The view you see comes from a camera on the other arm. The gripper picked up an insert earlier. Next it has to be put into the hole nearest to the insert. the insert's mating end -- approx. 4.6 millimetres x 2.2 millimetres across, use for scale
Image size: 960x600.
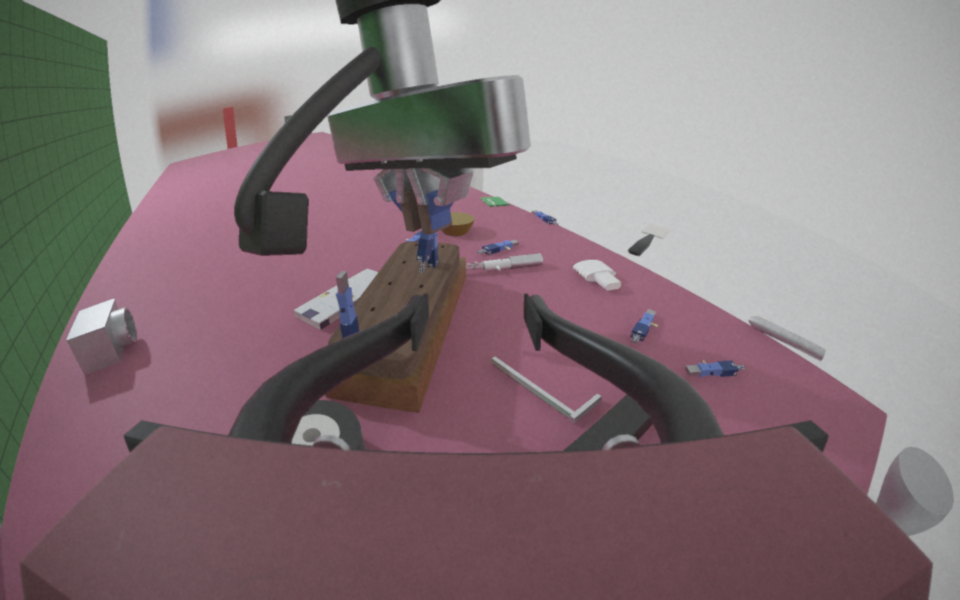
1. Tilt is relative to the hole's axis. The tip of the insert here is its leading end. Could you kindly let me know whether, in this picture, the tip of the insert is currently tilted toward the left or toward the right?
The tip is tilted toward the left.
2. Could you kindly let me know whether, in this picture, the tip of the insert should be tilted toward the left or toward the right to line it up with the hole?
The tip should be tilted toward the right.
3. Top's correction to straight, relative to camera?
10° toward the camera.
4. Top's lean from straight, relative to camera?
10° away from the camera.
